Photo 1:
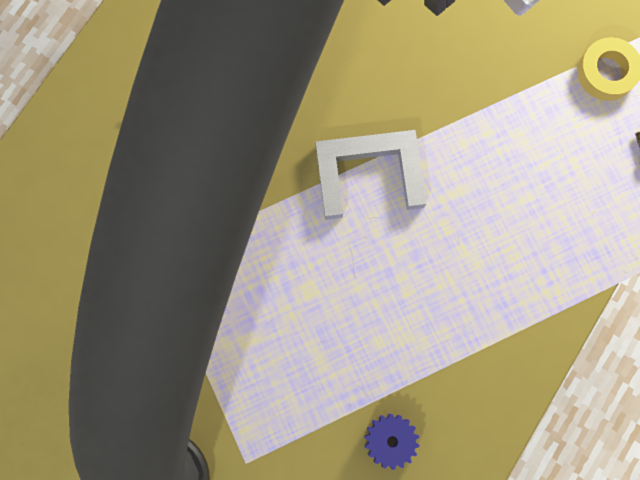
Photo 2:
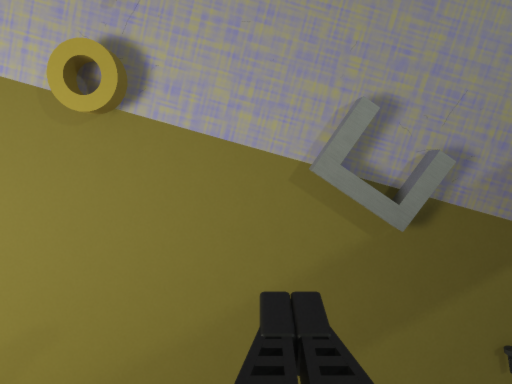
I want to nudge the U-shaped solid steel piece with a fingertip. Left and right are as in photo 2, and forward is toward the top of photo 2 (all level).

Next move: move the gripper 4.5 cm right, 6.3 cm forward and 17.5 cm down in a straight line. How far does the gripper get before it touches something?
About 17.7 cm
